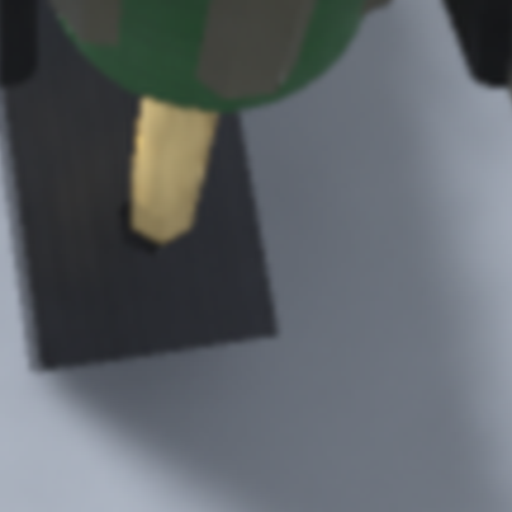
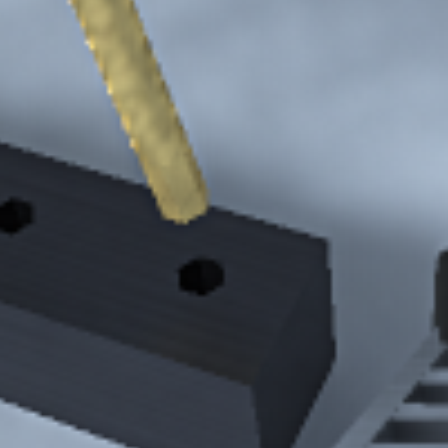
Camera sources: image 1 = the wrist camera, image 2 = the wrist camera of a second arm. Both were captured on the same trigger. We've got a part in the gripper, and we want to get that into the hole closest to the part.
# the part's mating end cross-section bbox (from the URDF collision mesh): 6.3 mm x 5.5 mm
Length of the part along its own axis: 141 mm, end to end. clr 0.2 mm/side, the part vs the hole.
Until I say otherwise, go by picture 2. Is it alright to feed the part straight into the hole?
No. Tilt the part's tail end 10° right and 5° to the near side, pivoting on its leading end. Twist it 9° counterclockwise, as seen from its tail end. Then slide it straight in.
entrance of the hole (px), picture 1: [148, 222]
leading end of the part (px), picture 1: [161, 211]
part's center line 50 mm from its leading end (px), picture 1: [192, 43]
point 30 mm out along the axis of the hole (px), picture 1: [180, 200]
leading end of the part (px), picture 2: [187, 206]
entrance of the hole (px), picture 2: [200, 276]
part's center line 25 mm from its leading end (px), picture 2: [123, 52]
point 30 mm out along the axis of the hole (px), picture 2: [173, 112]
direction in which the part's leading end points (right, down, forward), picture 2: [0.17, 0.70, 0.70]
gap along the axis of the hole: 14 mm
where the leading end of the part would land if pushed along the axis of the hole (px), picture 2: [199, 276]
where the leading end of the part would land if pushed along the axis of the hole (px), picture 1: [147, 221]
